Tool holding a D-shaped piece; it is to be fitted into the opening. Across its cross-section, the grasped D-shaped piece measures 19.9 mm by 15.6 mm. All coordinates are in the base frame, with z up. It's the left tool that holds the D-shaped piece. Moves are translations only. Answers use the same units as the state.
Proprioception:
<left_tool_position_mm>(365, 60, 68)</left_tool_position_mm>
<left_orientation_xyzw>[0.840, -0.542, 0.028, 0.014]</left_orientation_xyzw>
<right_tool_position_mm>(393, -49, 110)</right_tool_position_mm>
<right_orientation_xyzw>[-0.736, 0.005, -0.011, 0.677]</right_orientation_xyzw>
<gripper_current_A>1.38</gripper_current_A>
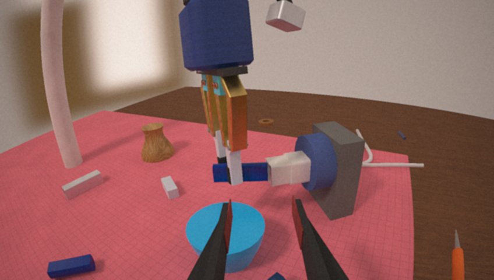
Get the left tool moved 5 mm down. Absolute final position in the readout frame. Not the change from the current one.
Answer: (365, 60, 63)
